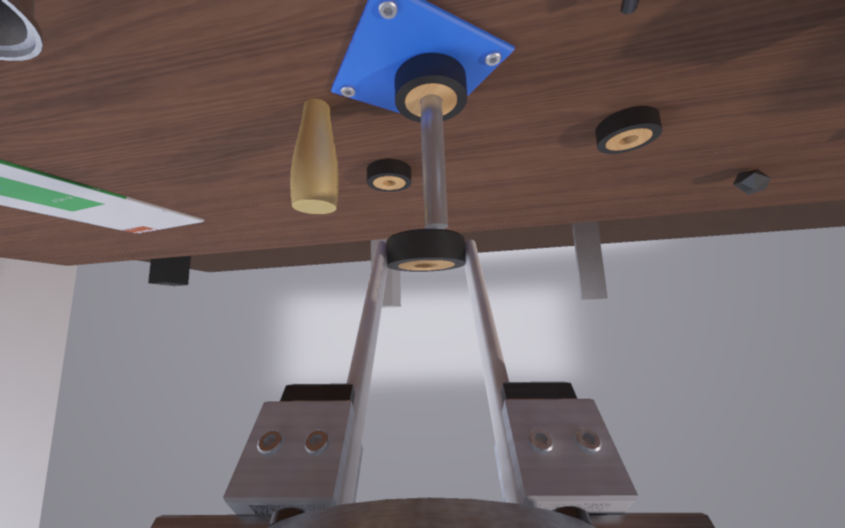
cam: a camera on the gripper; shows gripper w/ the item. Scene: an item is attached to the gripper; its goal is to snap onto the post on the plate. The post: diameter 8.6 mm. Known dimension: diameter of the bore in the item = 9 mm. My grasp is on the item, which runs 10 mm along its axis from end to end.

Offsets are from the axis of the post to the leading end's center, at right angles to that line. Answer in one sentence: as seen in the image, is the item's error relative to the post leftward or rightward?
Its error is leftward.

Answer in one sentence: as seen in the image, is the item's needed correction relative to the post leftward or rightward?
Its needed correction is rightward.

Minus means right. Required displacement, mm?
-4.1 mm
